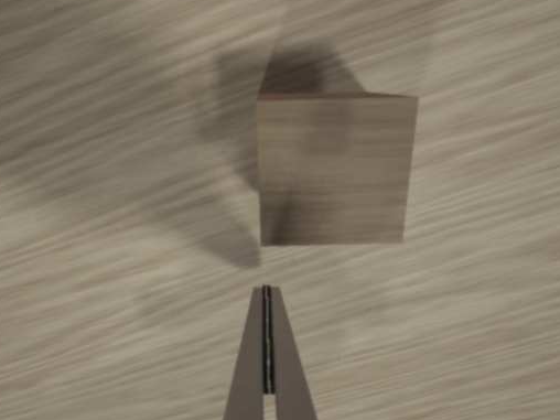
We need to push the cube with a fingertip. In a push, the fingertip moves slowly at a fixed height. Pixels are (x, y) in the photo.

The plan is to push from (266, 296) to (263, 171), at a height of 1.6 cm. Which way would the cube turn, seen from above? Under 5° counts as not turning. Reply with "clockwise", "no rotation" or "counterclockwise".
clockwise

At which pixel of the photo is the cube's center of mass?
(320, 159)

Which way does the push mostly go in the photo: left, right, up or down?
up
